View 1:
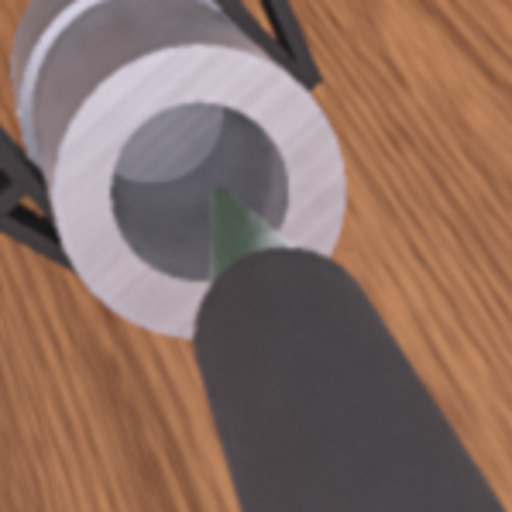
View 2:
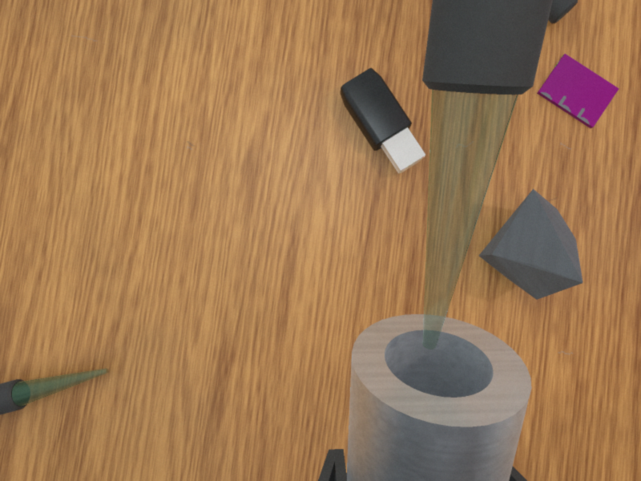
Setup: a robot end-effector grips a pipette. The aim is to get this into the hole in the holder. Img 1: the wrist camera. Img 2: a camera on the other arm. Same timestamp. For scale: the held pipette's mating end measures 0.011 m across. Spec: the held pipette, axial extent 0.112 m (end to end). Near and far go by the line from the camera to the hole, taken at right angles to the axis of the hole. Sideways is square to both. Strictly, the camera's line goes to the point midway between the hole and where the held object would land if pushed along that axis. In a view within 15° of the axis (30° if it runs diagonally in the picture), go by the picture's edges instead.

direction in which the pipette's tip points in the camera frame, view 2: [-0.04, 0.92, 0.39]
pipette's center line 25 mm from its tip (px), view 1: x=254, y=271
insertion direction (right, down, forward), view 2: [-0.01, 0.93, 0.37]
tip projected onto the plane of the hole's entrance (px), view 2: x=427, y=355
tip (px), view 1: x=220, y=197
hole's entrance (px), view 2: x=437, y=359
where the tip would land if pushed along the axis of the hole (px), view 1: x=217, y=192
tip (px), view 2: x=429, y=345
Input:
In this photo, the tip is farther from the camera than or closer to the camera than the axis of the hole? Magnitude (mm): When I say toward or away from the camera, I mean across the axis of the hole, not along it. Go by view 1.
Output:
1.0 mm farther
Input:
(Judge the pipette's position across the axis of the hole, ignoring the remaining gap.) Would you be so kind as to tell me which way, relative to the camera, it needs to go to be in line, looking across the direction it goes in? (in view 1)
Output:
Toward the camera
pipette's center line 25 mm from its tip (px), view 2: x=453, y=207
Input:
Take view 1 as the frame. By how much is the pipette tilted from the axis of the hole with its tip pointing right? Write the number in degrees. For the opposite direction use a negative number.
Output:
2.2
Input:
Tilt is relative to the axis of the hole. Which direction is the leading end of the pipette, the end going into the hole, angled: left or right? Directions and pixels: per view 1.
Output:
right
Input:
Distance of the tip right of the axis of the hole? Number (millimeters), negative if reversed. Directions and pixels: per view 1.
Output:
1.5
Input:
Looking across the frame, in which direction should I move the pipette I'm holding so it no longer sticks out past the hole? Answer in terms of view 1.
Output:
To the left.
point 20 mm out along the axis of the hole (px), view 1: x=232, y=246
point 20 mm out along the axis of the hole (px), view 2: x=451, y=252
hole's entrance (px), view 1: x=199, y=191
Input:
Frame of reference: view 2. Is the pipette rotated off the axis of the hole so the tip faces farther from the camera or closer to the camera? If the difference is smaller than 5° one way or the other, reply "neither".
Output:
neither
